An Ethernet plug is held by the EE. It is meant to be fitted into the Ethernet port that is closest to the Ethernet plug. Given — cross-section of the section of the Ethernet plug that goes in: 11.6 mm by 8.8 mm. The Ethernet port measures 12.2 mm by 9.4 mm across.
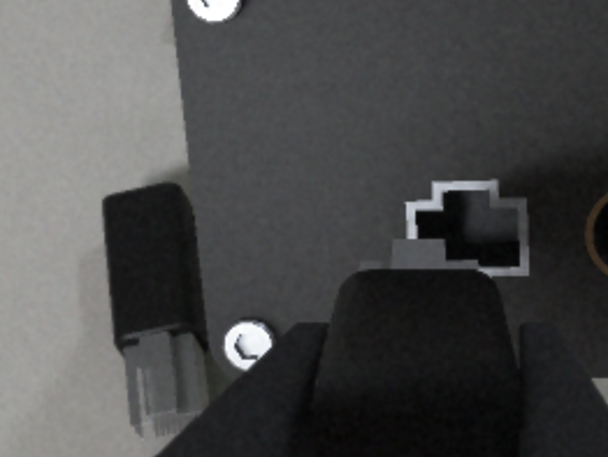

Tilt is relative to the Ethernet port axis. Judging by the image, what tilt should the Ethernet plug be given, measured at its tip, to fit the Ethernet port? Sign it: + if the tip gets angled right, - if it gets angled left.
7°
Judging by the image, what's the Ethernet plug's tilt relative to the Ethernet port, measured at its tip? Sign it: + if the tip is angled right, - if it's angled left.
-7°
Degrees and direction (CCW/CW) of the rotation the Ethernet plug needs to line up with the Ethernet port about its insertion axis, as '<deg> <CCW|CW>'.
3 CCW
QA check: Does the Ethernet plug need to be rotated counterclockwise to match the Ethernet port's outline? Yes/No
Yes
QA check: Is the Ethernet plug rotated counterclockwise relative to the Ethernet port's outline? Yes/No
No
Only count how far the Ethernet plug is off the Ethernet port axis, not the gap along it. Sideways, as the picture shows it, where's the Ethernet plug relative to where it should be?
Too far left
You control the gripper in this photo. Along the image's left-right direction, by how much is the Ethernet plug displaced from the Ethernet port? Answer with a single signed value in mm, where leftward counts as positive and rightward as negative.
+2.3 mm
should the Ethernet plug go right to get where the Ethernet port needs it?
yes
